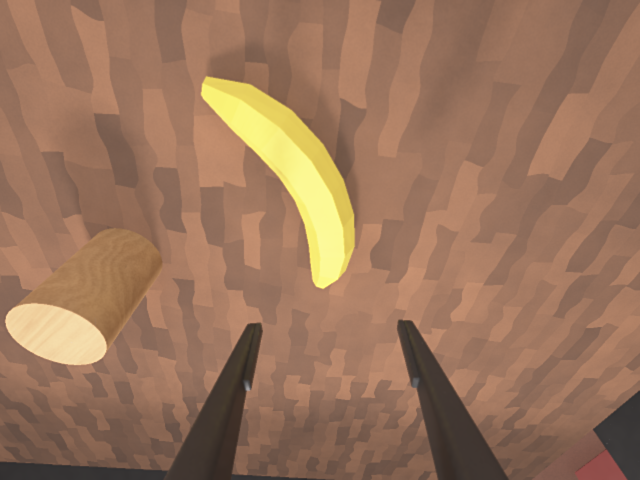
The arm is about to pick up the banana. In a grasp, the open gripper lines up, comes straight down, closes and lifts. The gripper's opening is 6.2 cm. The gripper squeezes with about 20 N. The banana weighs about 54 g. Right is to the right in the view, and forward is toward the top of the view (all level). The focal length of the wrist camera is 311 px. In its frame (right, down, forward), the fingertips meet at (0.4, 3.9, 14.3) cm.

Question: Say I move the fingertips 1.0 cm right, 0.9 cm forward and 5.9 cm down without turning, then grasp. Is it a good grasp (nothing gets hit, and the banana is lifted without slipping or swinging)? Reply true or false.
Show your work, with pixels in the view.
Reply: Open fingertips: (293, 240) and (396, 237)
Their height above the table: 0.8 cm
Way in: clear.
The fingers overlap it by 1.6 cm from their tips.
Width at the pads: 2.7 cm
Once gripped, the pads press on it about 5° from head-on.
Weight: about 54 g
Center of mass: (307, 194), 3.5 cm horizontally from the middle of where it's gripped
The pads can hold that.
Answer: true

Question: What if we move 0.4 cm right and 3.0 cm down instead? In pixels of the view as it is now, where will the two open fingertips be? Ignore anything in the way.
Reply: (279, 283) and (394, 280)

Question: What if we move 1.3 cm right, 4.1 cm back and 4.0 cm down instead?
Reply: (298, 321) and (395, 319)
